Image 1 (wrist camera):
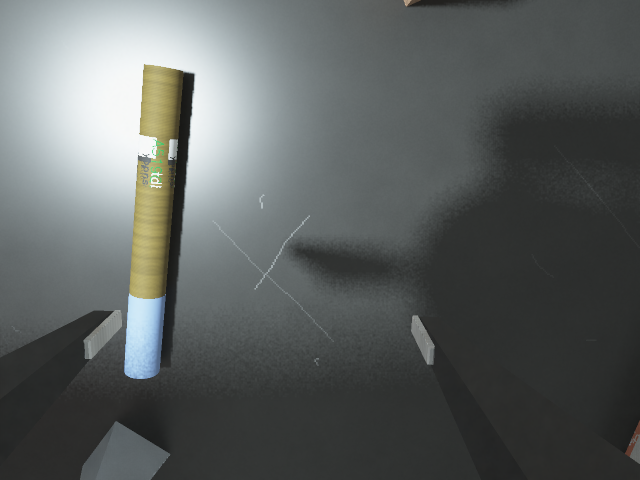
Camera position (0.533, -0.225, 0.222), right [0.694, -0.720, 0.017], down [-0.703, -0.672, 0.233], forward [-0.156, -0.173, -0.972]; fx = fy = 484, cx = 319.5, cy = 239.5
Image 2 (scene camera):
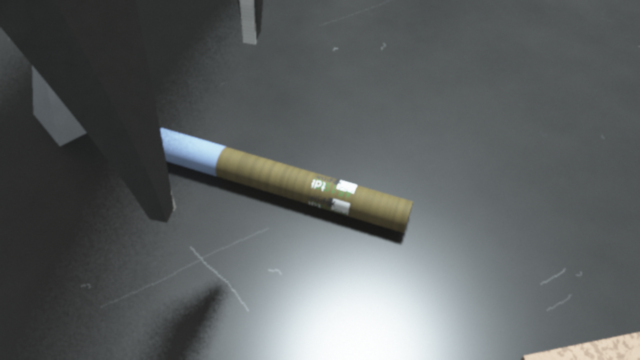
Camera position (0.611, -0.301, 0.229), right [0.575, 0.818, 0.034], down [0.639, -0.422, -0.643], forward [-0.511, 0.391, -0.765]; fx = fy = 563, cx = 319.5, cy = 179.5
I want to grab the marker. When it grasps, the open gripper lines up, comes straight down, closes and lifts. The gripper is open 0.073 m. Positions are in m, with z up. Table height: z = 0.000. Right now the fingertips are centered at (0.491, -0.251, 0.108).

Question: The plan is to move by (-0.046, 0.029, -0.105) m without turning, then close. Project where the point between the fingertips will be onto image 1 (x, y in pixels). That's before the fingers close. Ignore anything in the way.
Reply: (174, 258)

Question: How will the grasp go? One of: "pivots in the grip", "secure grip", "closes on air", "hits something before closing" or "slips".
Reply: secure grip

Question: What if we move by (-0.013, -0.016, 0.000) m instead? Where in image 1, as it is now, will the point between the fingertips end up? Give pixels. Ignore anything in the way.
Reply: (278, 393)

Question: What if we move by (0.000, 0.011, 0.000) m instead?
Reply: (235, 292)

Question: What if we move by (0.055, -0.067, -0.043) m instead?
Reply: (530, 287)

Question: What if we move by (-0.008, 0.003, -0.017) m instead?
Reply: (247, 310)

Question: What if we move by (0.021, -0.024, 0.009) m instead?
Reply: (398, 340)

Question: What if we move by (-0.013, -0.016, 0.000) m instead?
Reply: (278, 392)
